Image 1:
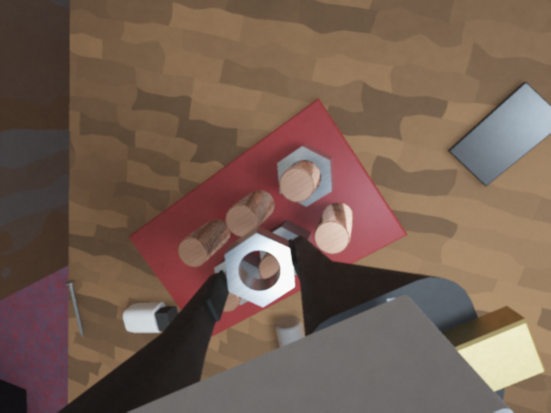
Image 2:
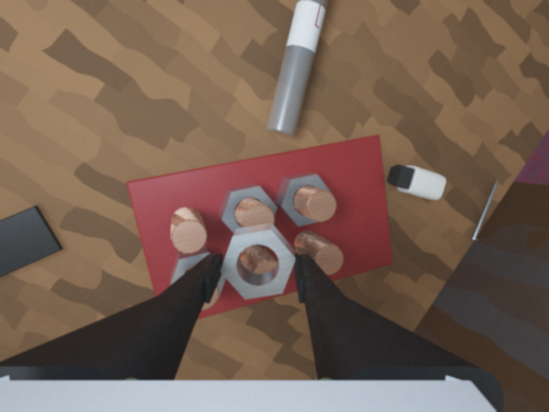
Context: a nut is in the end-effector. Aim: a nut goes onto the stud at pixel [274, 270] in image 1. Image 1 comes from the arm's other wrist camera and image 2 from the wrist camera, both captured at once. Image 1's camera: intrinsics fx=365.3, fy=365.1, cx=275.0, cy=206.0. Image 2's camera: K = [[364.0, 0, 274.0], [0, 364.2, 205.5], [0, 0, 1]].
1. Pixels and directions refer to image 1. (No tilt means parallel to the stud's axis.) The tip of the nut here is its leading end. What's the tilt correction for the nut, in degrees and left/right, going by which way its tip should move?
14° right

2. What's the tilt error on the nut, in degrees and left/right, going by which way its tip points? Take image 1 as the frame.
14° left

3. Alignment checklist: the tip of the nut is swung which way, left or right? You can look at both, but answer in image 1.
left

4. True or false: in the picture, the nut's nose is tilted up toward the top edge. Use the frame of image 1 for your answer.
False

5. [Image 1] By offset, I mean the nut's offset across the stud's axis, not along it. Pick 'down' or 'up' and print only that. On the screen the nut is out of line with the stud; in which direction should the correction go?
down

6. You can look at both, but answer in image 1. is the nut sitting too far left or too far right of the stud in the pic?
too far left

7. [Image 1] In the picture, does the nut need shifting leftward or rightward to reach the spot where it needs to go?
It needs shifting rightward.

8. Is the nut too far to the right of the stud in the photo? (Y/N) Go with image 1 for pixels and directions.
N
